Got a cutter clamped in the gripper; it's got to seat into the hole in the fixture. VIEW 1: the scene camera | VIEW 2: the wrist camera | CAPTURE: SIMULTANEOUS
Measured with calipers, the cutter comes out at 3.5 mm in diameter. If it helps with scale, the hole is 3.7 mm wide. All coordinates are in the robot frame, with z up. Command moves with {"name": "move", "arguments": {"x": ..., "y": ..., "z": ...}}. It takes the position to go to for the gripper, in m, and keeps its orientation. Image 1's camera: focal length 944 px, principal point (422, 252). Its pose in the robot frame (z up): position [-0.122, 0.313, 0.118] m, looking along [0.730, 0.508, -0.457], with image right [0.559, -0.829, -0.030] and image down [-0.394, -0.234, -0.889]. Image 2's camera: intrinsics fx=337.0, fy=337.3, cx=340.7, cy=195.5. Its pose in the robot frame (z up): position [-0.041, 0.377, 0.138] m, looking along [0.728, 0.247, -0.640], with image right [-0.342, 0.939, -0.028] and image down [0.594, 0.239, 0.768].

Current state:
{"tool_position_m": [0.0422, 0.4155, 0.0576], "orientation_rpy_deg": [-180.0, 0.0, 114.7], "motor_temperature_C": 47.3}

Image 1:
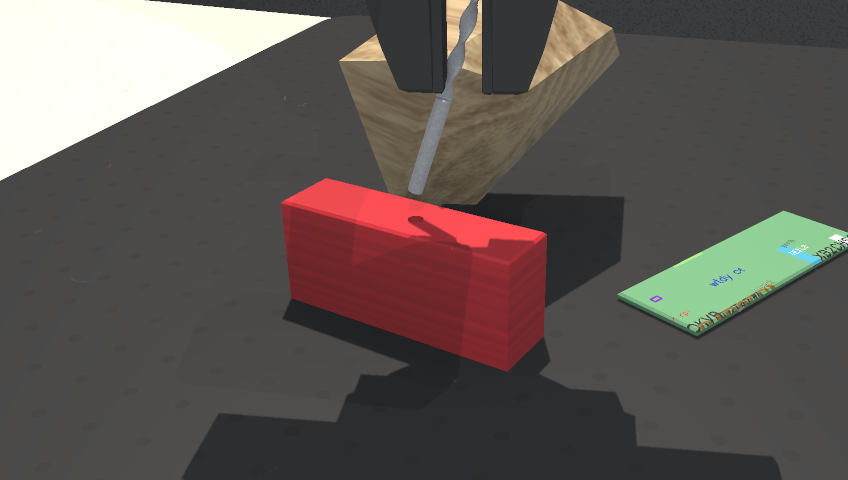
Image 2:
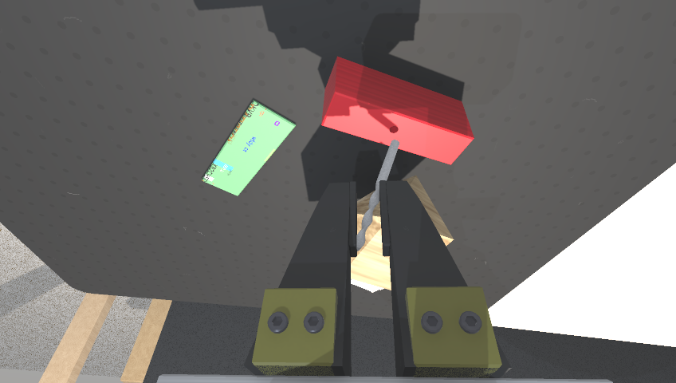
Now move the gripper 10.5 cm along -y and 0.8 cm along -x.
{"name": "move", "arguments": {"x": 0.0342, "y": 0.3105, "z": 0.0576}}
